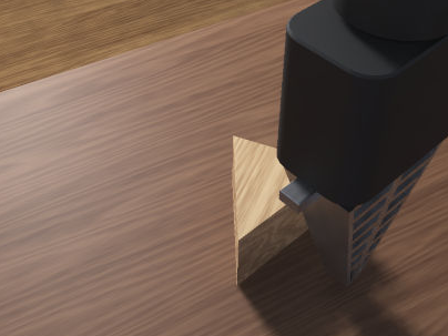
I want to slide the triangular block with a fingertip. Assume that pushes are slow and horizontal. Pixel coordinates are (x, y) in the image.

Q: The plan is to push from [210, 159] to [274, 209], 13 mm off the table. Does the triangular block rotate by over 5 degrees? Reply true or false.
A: true
